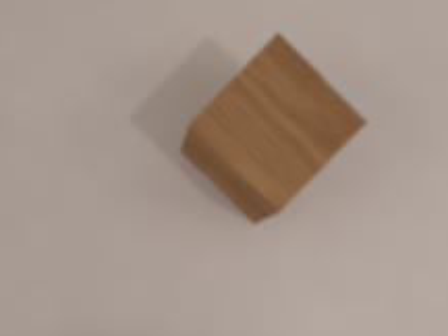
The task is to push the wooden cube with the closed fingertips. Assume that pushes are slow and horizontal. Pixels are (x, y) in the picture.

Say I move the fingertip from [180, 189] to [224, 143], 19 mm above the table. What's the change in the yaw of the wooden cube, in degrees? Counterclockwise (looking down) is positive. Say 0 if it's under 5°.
-15
